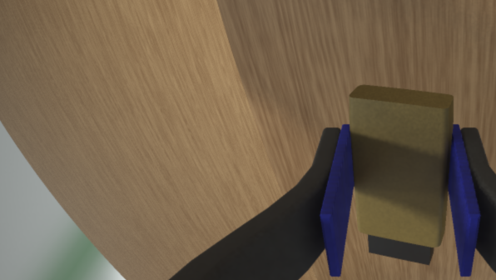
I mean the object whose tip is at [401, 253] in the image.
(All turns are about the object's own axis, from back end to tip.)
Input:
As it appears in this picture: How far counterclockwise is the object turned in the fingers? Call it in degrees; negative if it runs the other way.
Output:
-16
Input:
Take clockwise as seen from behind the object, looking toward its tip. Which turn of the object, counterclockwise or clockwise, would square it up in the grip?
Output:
counterclockwise
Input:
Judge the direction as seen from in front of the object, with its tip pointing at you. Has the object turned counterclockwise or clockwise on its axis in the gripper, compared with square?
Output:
counterclockwise
